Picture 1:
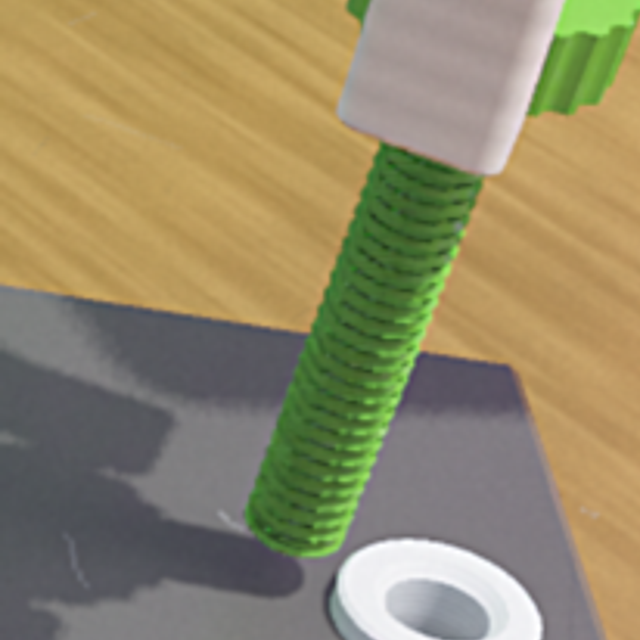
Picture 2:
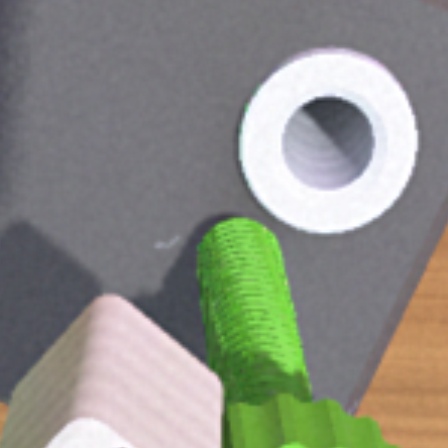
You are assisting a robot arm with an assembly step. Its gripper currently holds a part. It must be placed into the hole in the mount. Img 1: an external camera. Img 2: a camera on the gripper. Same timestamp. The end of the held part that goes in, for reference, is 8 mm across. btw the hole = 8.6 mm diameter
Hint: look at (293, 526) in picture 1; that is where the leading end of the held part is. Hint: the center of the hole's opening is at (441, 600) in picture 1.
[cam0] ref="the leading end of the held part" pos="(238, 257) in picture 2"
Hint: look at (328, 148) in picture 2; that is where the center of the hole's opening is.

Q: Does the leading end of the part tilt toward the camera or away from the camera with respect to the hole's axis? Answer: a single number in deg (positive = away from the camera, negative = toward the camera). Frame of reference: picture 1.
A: 4
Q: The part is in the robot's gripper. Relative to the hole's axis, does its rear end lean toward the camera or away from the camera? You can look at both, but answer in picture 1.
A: Toward
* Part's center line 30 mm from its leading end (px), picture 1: (412, 212)
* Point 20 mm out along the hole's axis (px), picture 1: (518, 388)
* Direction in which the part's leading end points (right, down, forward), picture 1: [-0.40, 0.77, 0.51]
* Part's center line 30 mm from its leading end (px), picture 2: (264, 412)
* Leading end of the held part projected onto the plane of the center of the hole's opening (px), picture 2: (238, 248)
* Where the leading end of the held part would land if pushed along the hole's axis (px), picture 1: (285, 549)
